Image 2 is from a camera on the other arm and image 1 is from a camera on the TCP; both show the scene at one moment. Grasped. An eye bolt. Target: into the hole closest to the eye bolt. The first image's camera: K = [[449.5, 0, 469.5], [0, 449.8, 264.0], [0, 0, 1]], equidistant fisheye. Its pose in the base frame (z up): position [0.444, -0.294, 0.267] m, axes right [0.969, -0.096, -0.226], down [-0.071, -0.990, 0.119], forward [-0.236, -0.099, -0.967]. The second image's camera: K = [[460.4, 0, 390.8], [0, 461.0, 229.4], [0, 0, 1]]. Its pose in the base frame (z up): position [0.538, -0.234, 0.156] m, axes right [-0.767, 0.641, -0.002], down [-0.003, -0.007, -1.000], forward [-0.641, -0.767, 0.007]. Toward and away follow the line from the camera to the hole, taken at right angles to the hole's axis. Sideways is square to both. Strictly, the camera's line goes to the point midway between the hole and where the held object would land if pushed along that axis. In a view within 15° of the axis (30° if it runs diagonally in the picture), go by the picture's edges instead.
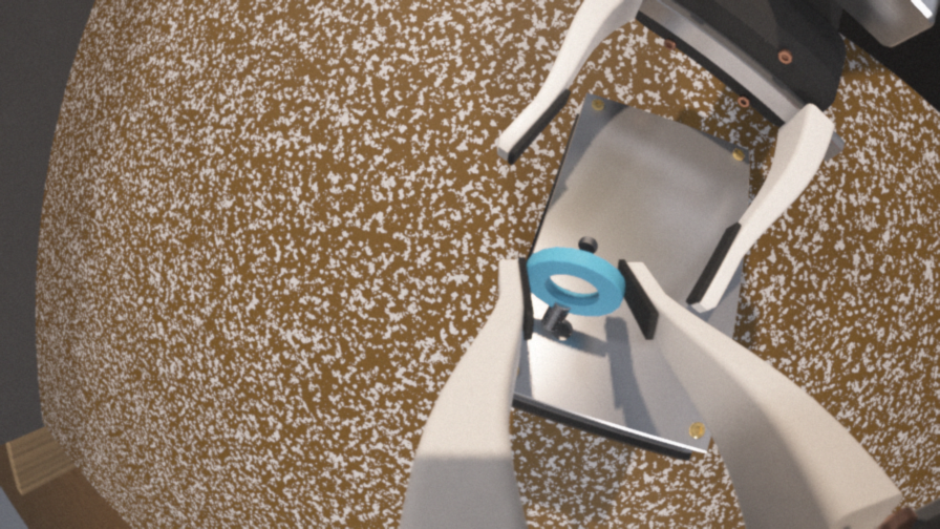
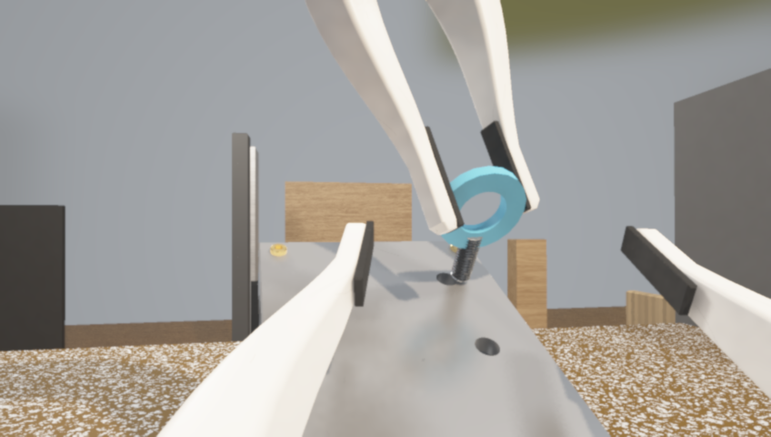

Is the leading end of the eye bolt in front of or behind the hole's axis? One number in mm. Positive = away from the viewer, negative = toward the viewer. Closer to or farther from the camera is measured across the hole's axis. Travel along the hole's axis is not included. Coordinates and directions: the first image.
0.0
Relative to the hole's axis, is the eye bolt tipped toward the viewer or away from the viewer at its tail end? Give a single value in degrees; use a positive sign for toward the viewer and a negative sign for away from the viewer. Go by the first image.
-8
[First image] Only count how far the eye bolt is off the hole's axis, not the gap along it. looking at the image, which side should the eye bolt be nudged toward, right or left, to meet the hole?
right
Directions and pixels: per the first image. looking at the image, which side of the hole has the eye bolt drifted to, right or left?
left
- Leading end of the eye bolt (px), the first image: (551, 321)
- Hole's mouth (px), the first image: (562, 329)
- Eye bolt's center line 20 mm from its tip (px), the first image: (569, 291)
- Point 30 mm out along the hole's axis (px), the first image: (581, 296)
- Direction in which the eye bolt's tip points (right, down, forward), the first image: [-0.06, 0.47, 0.88]
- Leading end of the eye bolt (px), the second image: (460, 275)
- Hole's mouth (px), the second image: (446, 279)
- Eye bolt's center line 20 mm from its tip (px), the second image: (476, 221)
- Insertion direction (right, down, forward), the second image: [-0.15, 0.86, 0.48]
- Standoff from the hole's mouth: 1.6 mm
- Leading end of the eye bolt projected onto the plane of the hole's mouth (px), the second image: (459, 279)
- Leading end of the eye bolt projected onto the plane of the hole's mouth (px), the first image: (550, 323)
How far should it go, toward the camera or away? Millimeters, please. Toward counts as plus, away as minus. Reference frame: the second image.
+1.3 mm
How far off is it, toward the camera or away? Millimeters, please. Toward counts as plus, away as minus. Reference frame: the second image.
-1.3 mm
